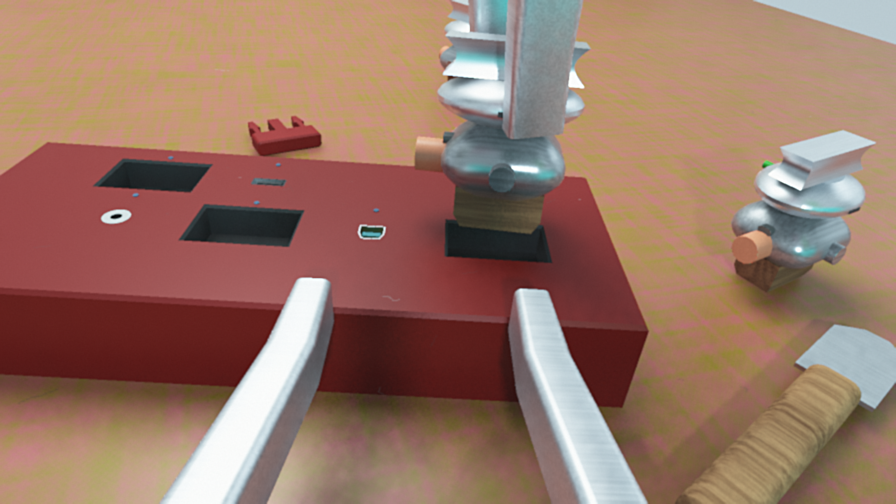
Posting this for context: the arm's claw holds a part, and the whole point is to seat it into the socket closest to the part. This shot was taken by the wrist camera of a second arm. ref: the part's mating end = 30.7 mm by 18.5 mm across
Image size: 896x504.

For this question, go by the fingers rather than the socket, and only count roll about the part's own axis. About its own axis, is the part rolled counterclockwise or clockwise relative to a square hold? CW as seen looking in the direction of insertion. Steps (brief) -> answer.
Across its tip, its midline runs from x=461, y=217 to x=530, y=224
Square in the fingers, that would run from x=461, y=221 to x=528, y=220
So it's rolled about 17° clockwise
=> clockwise
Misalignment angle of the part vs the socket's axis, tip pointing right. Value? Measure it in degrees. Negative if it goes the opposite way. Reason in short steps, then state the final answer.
Tip at x=495, y=220
30 mm back along its center line: x=505, y=142
If it were straight, that would be at x=505, y=145
The difference has a component of 1.0 px left
At about 2.92 px/mm, that's 1.0 / 2.92 = 0.3 mm
Its tail end leans asin(0.3 / 30) = 1° that way, so its tip points right
=> +1
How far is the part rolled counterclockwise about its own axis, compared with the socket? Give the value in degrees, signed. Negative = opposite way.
-6
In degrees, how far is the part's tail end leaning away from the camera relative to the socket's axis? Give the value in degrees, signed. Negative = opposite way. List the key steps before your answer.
If it were straight, the part would be seen about 59° from end-on
It's seen about 66° from end-on
Its tail end leans 66 - 59 = 7° away from the camera, so its tip points toward the camera
=> +7
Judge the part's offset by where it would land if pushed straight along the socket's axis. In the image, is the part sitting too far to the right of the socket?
No
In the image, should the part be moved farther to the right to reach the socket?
Yes
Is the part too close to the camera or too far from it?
Too far
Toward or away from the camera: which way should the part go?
Toward the camera
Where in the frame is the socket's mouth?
x=496, y=240
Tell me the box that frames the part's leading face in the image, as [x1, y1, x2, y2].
[459, 208, 530, 233]
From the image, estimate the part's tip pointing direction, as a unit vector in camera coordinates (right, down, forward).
[-0.07, 0.88, 0.47]
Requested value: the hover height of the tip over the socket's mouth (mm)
2.3
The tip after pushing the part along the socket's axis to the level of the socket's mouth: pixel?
x=495, y=226
